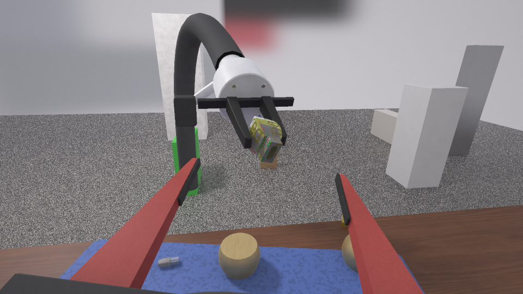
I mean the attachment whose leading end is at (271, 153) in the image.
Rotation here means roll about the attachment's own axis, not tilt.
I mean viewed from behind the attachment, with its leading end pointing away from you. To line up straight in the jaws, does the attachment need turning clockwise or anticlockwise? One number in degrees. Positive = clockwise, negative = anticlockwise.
18.1
